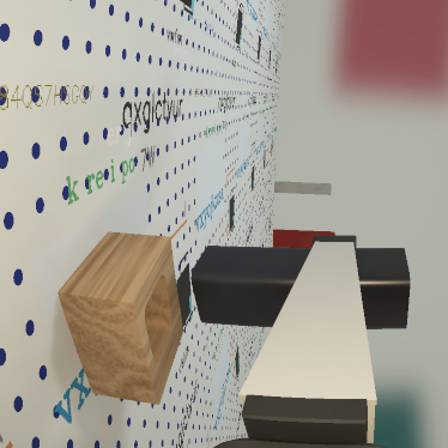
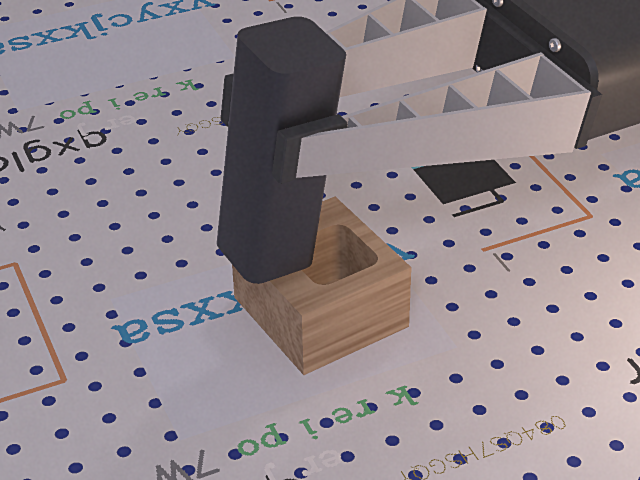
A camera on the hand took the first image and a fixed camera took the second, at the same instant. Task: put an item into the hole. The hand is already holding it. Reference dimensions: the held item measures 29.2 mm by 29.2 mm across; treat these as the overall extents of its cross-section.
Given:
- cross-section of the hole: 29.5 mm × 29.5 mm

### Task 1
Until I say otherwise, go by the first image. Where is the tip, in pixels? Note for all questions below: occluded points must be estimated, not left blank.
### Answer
(205, 283)
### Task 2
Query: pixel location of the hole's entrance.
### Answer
(159, 318)
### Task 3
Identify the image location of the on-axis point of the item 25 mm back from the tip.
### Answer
(257, 286)
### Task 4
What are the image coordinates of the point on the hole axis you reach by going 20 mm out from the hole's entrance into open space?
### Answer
(205, 322)
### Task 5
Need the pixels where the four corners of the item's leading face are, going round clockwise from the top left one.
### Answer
(210, 241), (219, 291), (202, 327), (189, 274)
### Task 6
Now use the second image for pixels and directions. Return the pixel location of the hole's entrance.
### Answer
(331, 253)
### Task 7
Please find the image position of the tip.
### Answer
(264, 251)
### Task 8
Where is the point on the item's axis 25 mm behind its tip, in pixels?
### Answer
(271, 200)
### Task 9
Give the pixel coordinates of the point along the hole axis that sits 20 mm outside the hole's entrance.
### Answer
(330, 213)
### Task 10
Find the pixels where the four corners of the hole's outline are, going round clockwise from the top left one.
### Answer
(279, 247), (341, 221), (383, 260), (319, 288)
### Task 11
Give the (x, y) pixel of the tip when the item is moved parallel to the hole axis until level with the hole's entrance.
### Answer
(265, 280)
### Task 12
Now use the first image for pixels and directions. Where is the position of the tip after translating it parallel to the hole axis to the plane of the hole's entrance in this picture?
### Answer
(176, 281)
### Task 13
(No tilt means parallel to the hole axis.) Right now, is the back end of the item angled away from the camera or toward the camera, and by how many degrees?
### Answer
Toward the camera, 8.1 degrees
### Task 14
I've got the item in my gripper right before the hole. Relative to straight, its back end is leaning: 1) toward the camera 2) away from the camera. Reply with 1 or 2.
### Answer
1
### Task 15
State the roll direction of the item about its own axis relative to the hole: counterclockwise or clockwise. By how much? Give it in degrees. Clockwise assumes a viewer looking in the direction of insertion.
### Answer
0.6 degrees counterclockwise
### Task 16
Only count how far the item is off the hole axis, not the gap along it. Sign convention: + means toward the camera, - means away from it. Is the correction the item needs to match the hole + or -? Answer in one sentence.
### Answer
The correction is +.
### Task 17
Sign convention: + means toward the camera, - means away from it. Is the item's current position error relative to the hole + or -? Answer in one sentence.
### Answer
The error is -.
